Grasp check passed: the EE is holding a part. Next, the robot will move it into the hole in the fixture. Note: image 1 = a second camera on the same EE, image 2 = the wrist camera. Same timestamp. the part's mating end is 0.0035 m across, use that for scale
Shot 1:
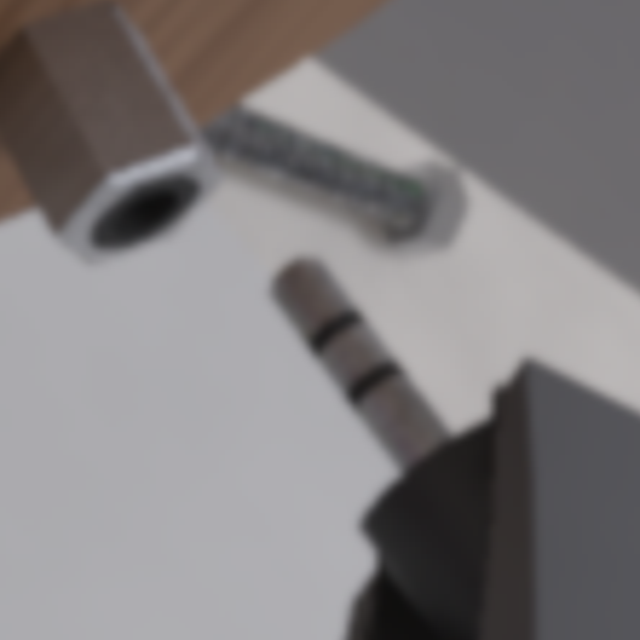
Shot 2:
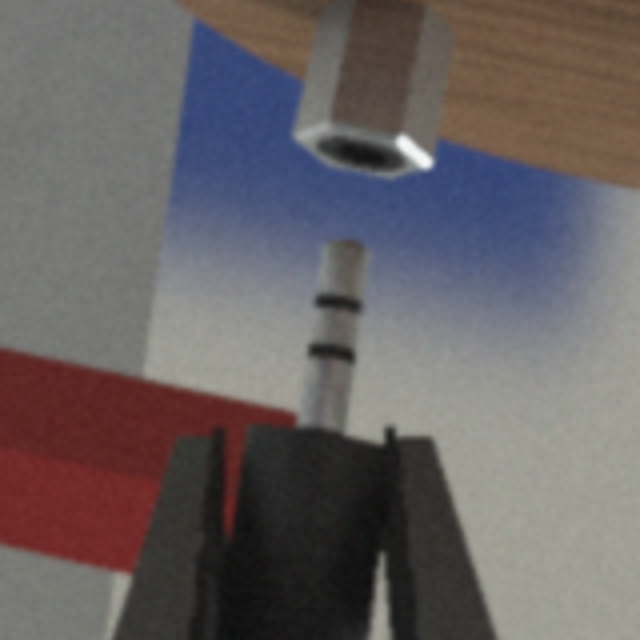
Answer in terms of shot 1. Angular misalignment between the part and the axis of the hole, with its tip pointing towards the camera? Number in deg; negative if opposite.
0
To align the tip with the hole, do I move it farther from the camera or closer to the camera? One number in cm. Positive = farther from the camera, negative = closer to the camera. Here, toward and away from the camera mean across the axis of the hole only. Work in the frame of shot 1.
-0.67
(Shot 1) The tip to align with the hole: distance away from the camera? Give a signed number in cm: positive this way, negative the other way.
-0.67
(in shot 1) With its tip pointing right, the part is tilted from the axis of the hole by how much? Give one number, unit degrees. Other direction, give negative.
-4
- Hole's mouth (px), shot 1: [144, 213]
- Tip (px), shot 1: [290, 270]
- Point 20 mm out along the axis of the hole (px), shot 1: [340, 537]
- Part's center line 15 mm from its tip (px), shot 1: [453, 488]
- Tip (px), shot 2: [347, 243]
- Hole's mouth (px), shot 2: [361, 154]
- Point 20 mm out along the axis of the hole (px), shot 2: [302, 444]
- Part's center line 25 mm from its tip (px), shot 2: [296, 607]
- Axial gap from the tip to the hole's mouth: 0.43 cm
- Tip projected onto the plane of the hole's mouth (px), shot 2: [358, 189]
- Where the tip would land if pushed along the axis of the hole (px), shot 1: [251, 208]
